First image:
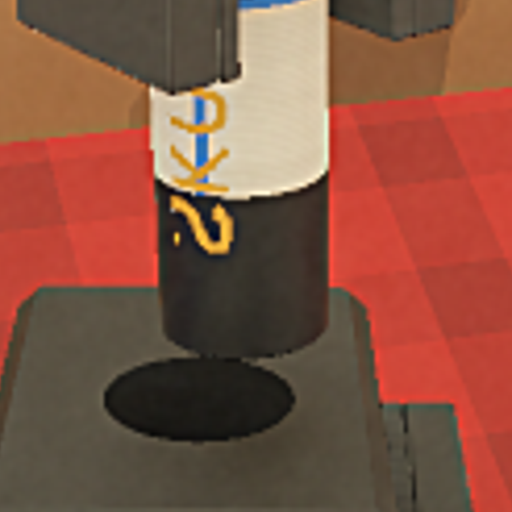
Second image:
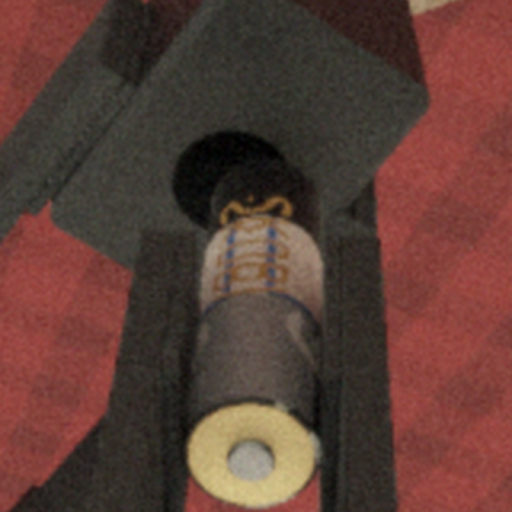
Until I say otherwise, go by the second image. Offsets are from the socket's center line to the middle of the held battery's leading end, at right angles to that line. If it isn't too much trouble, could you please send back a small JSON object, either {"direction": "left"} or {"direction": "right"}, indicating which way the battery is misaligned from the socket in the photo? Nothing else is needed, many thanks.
{"direction": "right"}

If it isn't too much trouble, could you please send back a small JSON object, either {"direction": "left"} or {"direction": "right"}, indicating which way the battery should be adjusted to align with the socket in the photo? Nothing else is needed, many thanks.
{"direction": "left"}

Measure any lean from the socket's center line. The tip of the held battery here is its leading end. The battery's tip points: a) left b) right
b

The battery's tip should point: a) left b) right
a
